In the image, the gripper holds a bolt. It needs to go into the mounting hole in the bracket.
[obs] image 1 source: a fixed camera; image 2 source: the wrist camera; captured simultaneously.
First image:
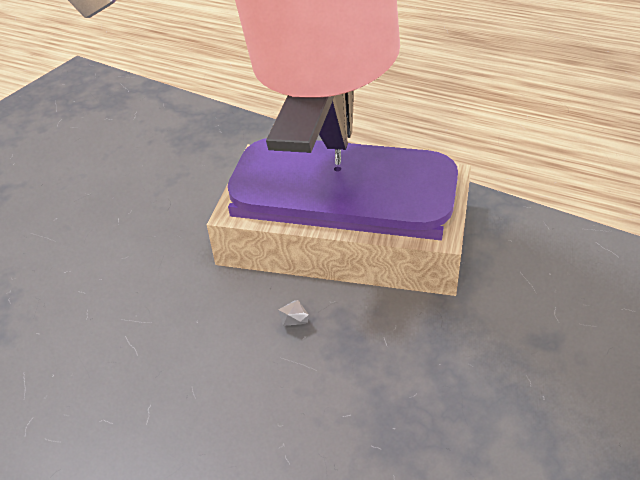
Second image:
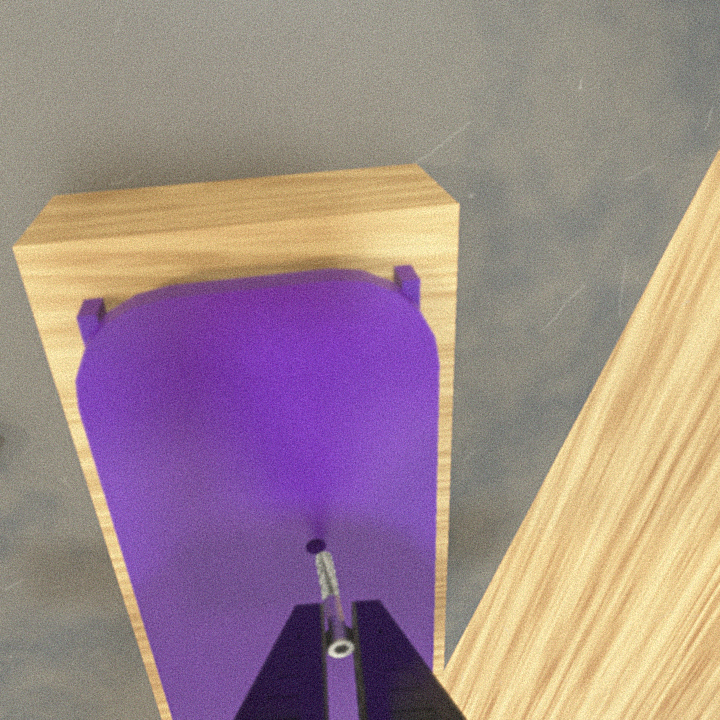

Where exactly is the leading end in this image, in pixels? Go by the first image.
(337, 163)
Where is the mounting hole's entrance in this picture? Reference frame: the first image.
(337, 169)
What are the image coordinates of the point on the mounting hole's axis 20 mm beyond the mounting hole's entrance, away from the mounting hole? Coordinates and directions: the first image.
(336, 136)
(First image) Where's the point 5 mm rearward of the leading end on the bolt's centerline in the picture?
(337, 155)
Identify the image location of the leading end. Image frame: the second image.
(323, 557)
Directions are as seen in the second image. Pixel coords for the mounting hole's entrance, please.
(315, 546)
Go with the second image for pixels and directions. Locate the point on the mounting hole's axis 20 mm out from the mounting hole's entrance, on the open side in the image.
(330, 635)
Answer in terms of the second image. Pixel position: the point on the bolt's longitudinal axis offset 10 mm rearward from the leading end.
(331, 601)
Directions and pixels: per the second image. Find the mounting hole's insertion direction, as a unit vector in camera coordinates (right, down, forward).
[-0.16, -0.49, 0.86]
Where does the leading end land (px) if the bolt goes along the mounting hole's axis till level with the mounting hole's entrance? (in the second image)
(321, 545)
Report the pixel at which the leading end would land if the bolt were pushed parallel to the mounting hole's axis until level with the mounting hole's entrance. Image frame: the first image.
(338, 167)
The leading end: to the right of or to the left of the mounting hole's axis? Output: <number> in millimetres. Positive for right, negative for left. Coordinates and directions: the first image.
0.3
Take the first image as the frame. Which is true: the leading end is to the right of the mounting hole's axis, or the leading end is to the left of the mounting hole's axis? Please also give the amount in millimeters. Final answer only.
0.3 mm right
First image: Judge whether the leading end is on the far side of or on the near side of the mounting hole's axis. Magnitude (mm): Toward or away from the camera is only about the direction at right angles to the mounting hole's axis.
1.0 mm to the far side
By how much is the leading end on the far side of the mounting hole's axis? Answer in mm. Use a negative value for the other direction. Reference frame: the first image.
1.0
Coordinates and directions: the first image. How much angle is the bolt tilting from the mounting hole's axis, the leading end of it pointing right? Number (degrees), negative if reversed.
-2
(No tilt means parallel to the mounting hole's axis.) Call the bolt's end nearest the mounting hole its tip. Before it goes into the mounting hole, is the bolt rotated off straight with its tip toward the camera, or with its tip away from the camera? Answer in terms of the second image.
It's rotated with its tip toward the camera.
